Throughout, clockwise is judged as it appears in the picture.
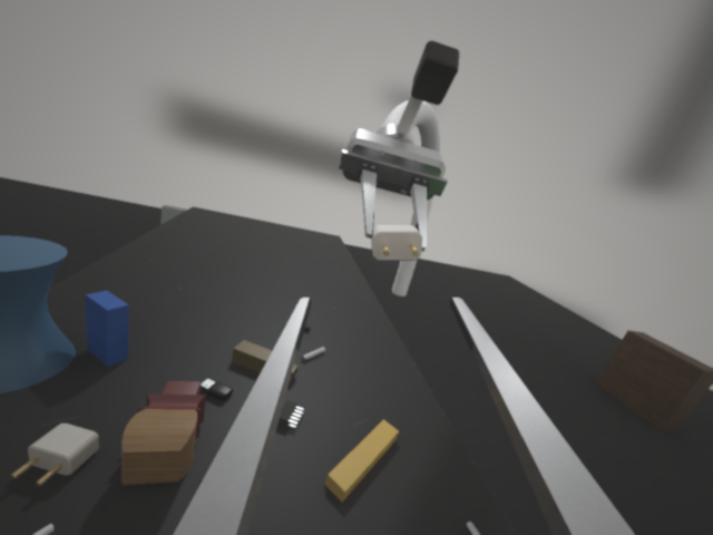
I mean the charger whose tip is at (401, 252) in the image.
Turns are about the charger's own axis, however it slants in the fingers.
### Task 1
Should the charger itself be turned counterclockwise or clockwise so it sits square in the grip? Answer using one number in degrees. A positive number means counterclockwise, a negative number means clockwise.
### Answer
-14.0

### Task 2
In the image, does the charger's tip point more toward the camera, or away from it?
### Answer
Toward
